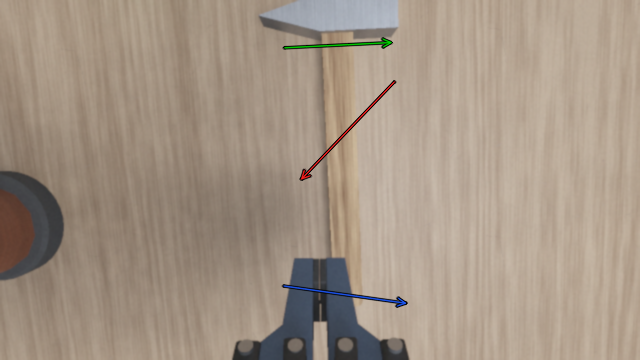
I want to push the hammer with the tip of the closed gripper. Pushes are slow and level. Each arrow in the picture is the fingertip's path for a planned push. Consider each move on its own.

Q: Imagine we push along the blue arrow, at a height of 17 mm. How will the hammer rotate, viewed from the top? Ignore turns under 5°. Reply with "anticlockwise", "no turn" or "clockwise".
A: anticlockwise

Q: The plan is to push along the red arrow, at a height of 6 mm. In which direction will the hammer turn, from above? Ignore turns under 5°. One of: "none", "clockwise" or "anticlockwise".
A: clockwise
